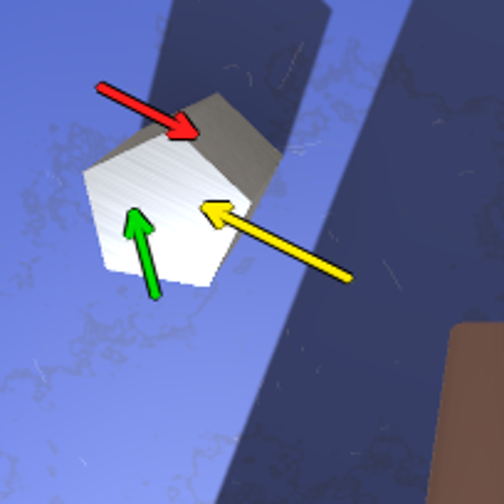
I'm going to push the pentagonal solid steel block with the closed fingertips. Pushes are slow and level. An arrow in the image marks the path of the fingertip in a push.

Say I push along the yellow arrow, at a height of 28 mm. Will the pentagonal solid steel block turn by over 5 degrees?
No
